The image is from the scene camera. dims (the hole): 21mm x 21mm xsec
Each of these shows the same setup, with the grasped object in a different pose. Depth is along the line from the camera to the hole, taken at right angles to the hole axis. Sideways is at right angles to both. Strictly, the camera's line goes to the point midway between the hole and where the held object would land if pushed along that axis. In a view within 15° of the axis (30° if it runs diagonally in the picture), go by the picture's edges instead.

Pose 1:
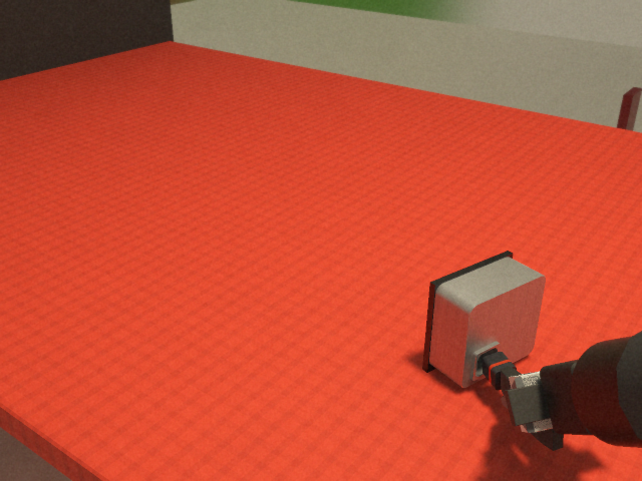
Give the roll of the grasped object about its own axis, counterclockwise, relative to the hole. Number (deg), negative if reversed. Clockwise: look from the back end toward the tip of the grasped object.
+8
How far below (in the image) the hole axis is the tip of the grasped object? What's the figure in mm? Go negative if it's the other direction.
-2.3
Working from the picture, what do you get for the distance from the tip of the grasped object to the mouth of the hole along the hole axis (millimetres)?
4.3 mm

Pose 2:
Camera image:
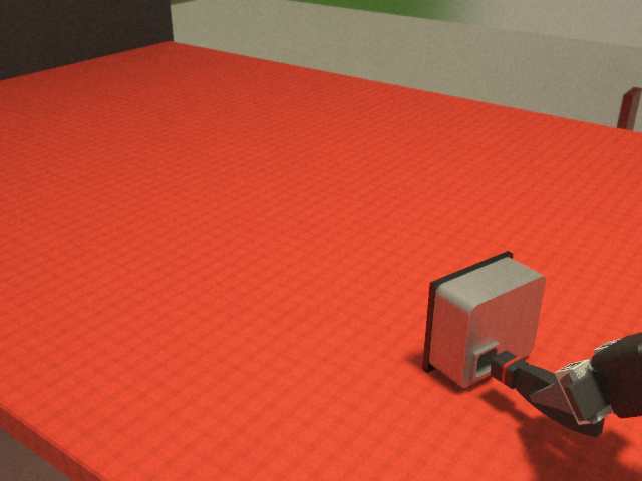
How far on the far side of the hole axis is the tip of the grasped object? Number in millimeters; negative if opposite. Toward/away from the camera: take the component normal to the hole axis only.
-5.7
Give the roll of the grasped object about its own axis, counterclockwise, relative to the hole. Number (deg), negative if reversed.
0
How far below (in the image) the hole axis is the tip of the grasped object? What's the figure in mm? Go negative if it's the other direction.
-4.9
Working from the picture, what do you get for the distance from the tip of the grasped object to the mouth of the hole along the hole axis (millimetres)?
11.8 mm
